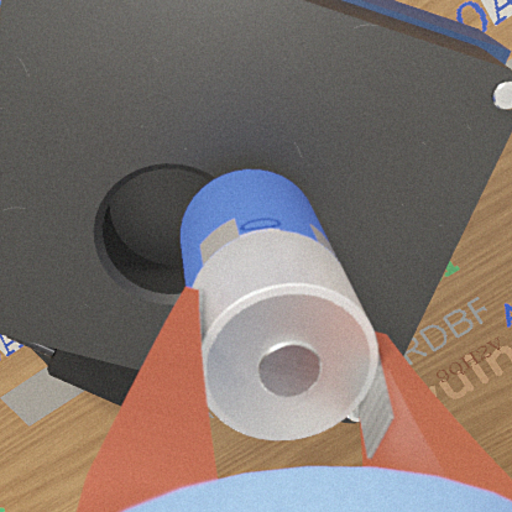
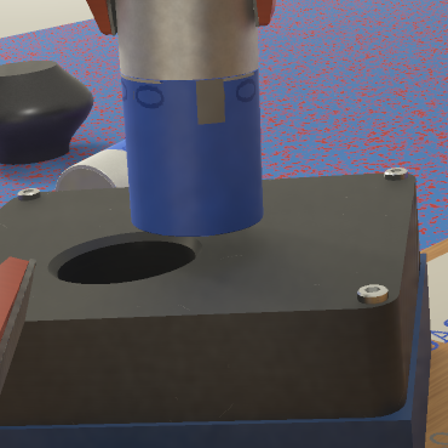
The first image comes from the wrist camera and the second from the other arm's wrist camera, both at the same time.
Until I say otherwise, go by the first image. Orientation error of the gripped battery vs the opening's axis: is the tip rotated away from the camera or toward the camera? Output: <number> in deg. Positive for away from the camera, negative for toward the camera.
0
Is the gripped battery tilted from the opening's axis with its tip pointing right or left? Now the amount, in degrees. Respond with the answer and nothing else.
left, 4 degrees
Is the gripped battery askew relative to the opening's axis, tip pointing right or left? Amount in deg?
left, 4 degrees
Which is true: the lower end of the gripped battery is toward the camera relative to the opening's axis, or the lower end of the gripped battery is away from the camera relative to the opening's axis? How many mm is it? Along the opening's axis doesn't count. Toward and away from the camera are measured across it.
toward, 3.4 mm
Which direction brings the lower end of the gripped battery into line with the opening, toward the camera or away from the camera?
away
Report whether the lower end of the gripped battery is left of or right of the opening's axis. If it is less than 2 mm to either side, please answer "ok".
right
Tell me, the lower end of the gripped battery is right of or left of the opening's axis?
right
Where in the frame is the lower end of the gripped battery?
(248,234)
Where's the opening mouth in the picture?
(170,237)
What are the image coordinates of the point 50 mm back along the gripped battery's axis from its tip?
(279,336)
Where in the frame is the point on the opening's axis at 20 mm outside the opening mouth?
(167,272)
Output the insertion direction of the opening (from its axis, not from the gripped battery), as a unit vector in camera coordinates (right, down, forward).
[-0.01, -0.46, 0.89]
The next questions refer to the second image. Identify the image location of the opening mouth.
(125,256)
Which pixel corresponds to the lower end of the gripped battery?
(197,218)
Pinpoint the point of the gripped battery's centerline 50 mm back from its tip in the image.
(186,12)
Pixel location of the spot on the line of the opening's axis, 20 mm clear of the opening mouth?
(113,178)
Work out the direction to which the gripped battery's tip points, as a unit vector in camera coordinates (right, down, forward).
[0.02, 0.93, 0.37]
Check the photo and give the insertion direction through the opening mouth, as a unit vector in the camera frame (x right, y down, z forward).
[0.09, 0.92, 0.38]
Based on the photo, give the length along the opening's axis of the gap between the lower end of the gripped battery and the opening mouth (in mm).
6.1 mm
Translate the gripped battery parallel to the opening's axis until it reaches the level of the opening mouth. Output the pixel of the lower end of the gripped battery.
(200,241)
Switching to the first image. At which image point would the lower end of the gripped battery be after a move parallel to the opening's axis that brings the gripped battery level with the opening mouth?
(247,224)
